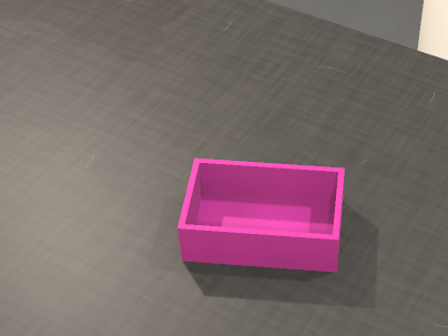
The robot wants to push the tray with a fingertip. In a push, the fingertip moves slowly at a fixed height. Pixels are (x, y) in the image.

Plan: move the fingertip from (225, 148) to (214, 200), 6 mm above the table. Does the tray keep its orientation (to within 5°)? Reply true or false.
false
